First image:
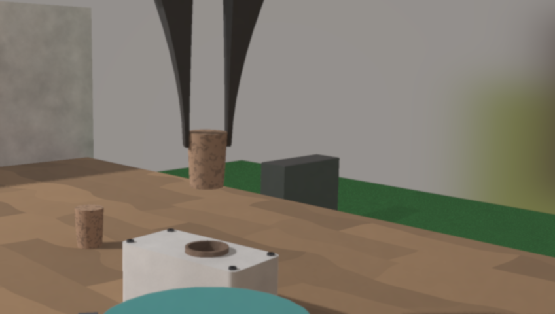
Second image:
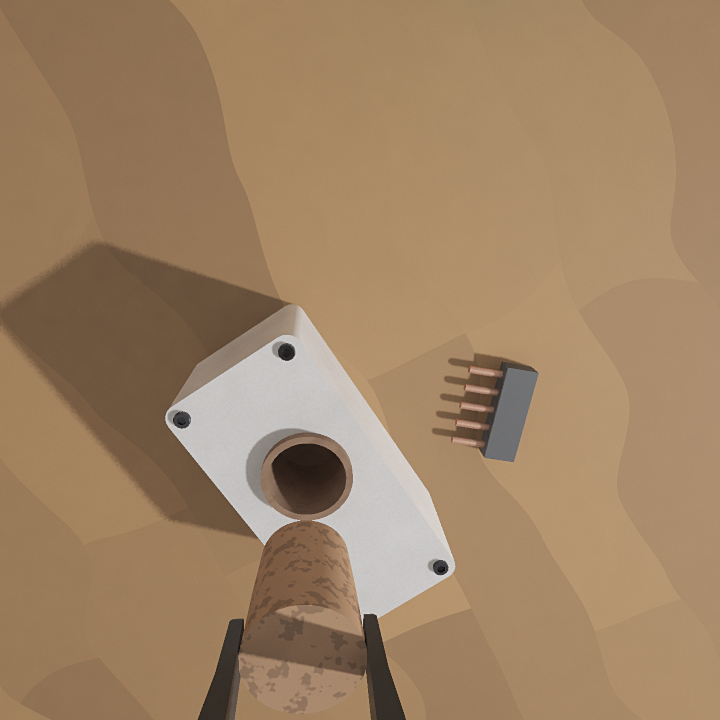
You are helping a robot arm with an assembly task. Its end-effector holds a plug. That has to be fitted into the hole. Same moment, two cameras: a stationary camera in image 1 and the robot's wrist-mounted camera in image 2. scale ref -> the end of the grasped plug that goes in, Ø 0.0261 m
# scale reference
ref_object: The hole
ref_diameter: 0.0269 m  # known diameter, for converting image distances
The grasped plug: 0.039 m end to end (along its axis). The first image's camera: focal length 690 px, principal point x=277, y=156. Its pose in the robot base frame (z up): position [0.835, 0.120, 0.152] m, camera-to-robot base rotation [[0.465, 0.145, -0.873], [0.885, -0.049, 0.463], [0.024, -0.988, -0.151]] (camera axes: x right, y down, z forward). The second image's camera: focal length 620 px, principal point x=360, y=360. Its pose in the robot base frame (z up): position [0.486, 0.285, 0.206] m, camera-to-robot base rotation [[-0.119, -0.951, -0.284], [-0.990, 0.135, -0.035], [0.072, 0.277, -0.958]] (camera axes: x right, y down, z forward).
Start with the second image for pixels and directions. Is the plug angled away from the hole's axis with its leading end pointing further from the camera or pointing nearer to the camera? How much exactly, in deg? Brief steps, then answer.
Leading end at x=305, y=559
30 mm back along its center line: x=303, y=633
If it were straight, that would be at x=303, y=636
The difference has a component of 2.7 px nearer to the camera
At about 3.68 px/mm, that's 2.7 / 3.68 = 0.7 mm
Its back end leans asin(0.7 / 30) = 1° that way, so its leading end points further from the camera
So: 1 degree further
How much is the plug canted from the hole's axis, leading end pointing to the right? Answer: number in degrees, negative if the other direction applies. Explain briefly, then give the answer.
Leading end at x=305, y=559
30 mm back along its center line: x=303, y=633
If it were straight, that would be at x=303, y=636
The difference has a component of 0.0 px to the right
At about 4.4 px/mm, that's 0.0 / 4.4 = 0.0 mm
Its back end leans asin(0.0 / 30) = 0° that way
So: 0
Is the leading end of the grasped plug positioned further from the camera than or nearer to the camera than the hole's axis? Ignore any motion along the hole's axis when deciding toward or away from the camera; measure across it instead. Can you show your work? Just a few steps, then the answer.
The second image: leading end at x=305, y=559, hole at x=307, y=479
The first image: leading end at x=206, y=186, hole at x=206, y=246
Let g be the gap along the axis, d the offset away from the second image's camera, and s the offset to the right in the second image
s ≈ 0.1 mm
In the second image it looks 21.5 mm out along the axis: 0.45 g + 0.89 d = 21.5
In the first image it looks 42.3 mm out along the axis: 0.96 g + 0.27 d - 0.06 s = 42.3
Solving: g = 43.5 mm, d = 2.2 mm
So: further
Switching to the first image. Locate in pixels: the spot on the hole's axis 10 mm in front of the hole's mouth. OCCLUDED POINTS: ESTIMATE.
x=207, y=232
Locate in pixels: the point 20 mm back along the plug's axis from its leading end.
x=207, y=158
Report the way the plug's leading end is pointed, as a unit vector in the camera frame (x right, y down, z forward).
[-0.03, 0.98, 0.17]
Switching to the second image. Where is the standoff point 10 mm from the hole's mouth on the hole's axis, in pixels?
x=306, y=493
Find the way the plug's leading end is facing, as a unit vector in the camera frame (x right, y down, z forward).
[-0.07, -0.25, 0.96]
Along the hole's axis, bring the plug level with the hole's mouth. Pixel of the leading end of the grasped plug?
x=307, y=484
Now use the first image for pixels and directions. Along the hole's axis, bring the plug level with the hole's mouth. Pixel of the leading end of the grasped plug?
x=206, y=245
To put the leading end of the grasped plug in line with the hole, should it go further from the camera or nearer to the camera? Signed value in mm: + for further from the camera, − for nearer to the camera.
-1.9
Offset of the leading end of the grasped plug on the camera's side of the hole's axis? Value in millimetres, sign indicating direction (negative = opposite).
-1.9
